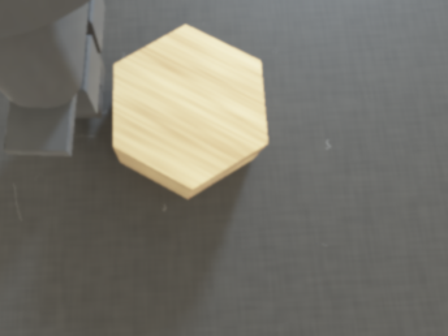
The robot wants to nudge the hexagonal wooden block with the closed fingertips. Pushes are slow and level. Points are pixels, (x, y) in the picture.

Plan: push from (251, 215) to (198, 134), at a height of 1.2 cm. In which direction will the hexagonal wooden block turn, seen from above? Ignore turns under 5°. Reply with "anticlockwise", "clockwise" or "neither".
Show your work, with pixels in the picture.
In the picture, it goes mostly up.
The center of mass is at (186, 114).
The push's line passes through the center of mass.
Pushing up, through the center of mass, slides it with almost no turn.
Answer: neither
